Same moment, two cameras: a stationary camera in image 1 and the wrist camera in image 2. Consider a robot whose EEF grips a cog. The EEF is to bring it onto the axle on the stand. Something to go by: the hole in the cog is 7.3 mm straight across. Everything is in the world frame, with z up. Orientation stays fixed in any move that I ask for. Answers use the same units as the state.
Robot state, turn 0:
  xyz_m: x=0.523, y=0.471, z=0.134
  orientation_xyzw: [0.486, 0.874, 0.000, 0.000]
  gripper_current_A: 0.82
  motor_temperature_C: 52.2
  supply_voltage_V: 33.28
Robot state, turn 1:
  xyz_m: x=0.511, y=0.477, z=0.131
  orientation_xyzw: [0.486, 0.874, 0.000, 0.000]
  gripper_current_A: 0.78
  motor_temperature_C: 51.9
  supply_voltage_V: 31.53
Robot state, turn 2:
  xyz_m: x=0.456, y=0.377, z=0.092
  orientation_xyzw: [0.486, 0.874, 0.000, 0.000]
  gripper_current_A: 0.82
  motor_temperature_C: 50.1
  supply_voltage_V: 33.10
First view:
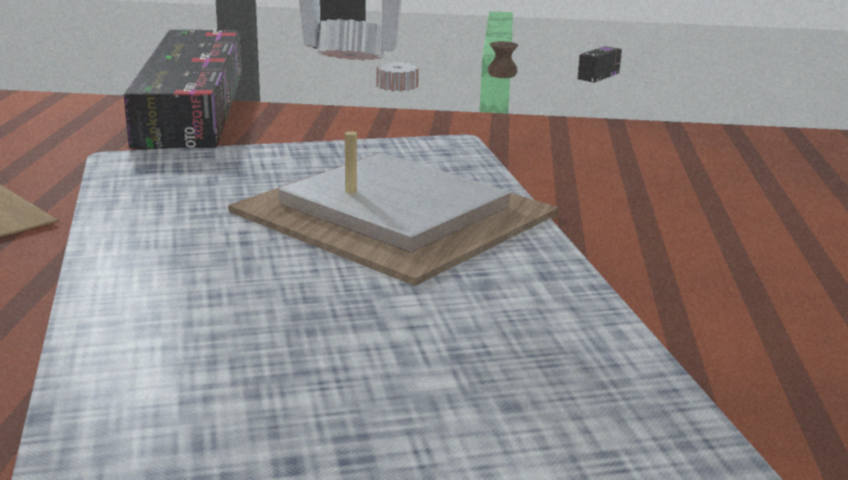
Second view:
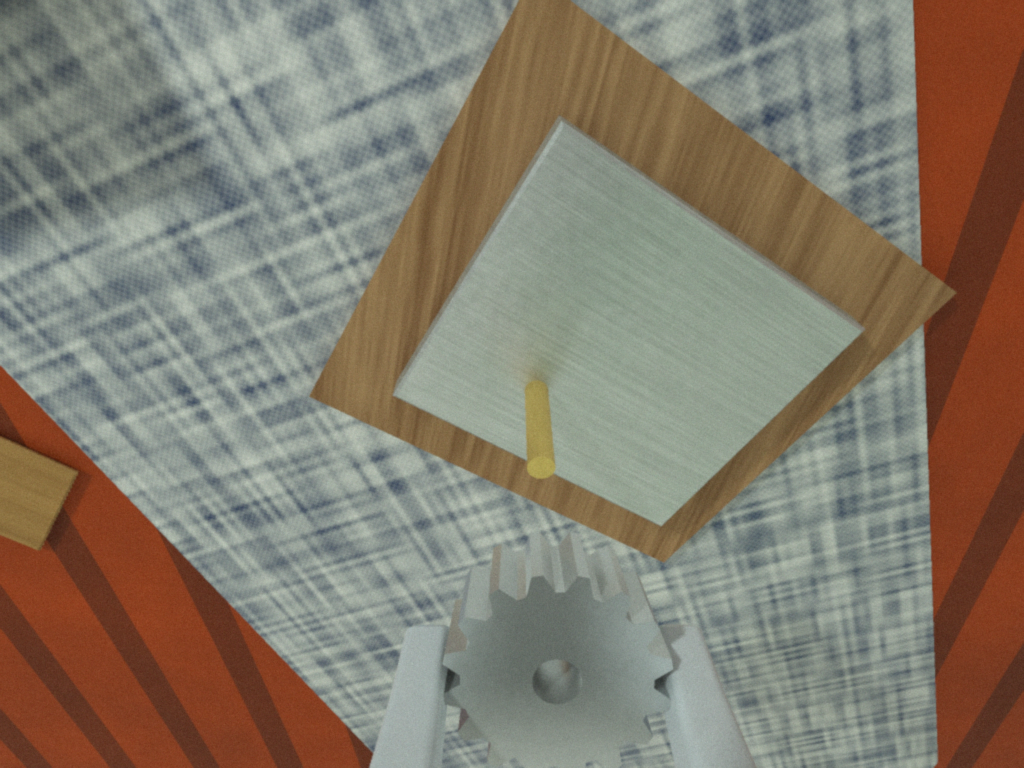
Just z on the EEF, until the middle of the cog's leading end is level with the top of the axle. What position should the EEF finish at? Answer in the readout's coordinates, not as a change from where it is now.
x=0.456, y=0.377, z=0.051

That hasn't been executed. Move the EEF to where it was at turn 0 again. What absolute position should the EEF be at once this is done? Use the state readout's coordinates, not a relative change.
x=0.523, y=0.471, z=0.134
